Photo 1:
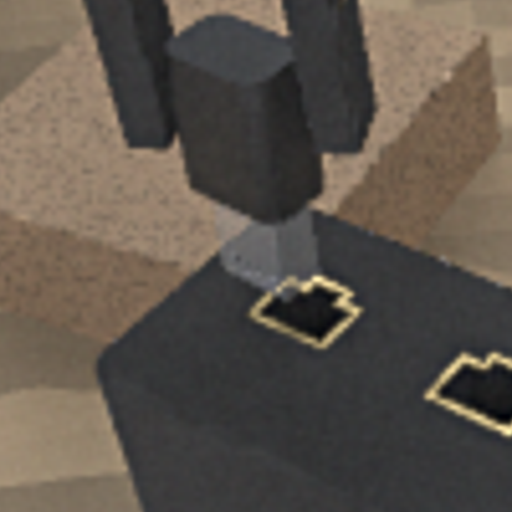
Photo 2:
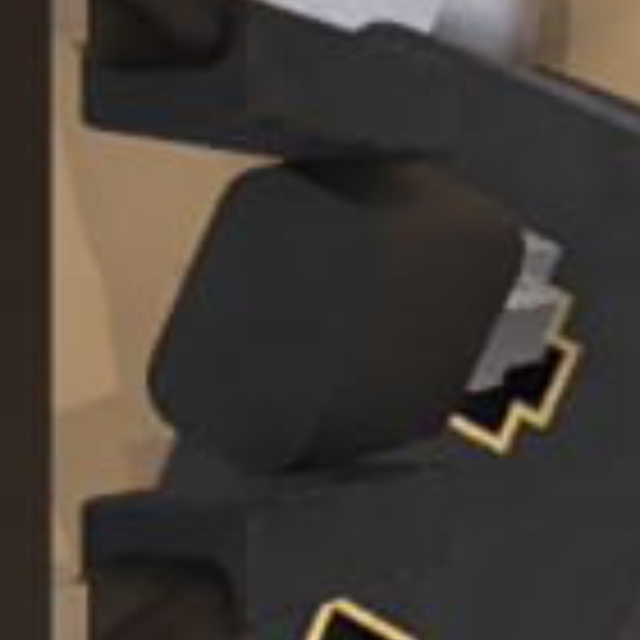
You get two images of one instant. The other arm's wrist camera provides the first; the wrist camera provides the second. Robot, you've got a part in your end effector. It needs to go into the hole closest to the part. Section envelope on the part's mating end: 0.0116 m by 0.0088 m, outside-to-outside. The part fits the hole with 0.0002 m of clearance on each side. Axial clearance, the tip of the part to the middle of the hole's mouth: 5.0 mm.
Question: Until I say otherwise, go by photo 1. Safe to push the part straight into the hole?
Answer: No. Swing the part's tail end 3 deg to the left, pivoting on its tip. Shift the part 3.0 mm to the right and 3.8 mm nearer to the camera. Then guide it straight in.
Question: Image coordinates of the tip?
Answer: x=272, y=273
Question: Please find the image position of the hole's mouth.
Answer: x=304, y=312
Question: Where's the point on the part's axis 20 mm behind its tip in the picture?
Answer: x=251, y=156
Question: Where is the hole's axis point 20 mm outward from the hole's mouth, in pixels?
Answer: x=278, y=200
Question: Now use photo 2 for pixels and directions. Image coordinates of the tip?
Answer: x=494, y=297
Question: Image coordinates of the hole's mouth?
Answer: x=492, y=351
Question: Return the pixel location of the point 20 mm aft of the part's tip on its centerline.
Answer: x=386, y=308
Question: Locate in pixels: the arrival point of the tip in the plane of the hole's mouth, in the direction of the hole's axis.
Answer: x=518, y=298
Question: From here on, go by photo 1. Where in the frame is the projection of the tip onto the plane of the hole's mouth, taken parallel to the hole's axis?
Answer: x=278, y=300
